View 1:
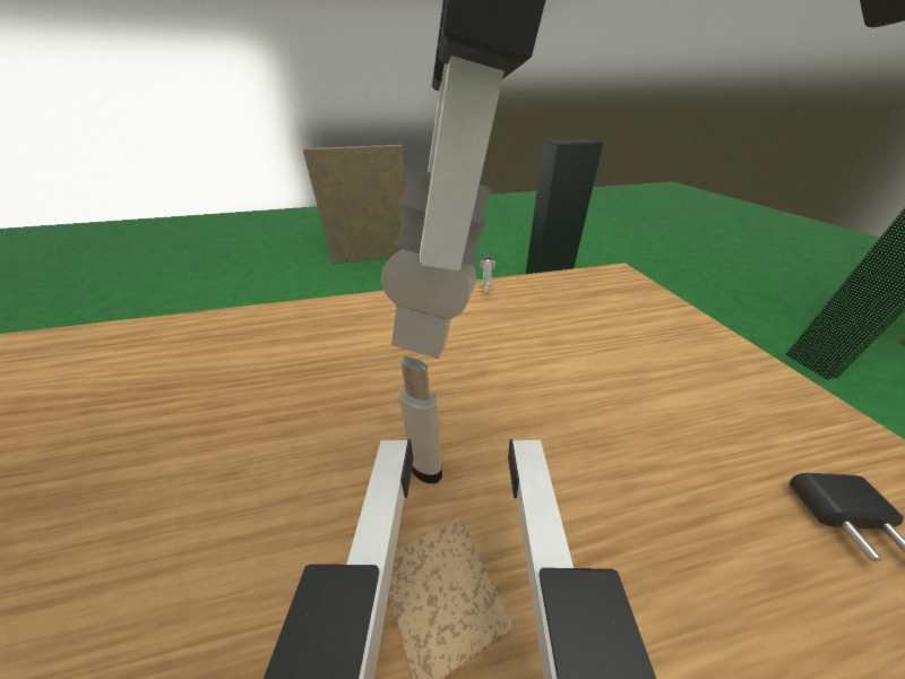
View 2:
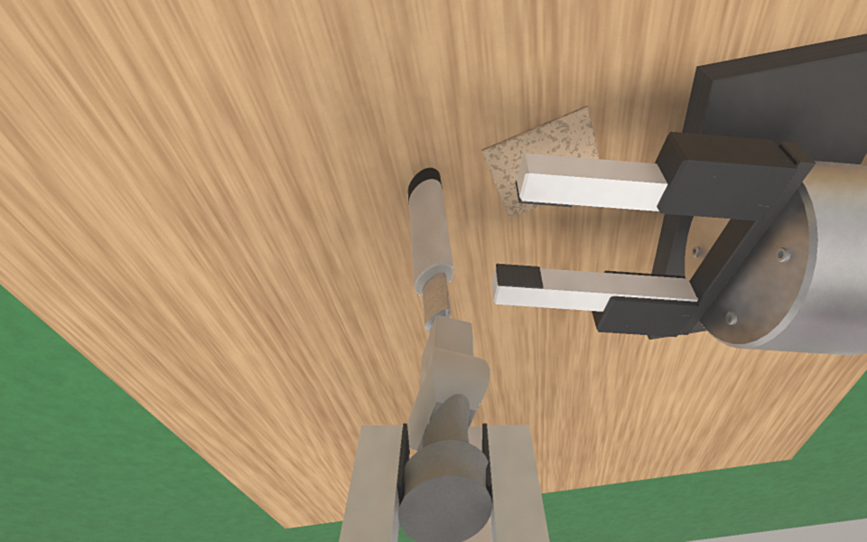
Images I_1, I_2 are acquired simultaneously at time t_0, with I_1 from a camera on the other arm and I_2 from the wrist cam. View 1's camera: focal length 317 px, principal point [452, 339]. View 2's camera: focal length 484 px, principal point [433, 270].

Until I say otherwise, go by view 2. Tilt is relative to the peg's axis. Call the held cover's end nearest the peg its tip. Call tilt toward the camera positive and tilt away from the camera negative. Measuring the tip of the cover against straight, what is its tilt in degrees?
-13.1°

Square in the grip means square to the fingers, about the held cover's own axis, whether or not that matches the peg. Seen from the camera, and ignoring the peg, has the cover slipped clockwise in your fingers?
Yes

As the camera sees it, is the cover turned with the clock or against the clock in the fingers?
with

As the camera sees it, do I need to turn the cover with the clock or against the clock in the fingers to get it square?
against

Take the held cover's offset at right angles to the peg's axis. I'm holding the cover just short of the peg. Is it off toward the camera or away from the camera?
It's off toward the camera.

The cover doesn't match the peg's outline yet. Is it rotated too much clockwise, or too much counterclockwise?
It's rotated too much counterclockwise.

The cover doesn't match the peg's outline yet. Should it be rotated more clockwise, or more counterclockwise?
It should be rotated more clockwise.

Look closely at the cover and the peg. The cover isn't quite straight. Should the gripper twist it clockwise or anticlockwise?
clockwise

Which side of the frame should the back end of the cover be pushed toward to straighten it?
Right

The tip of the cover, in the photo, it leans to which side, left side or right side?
right

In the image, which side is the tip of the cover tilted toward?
Right

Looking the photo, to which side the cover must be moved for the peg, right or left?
Left

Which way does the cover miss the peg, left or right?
right

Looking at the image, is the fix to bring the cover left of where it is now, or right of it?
The fix is to bring it left.
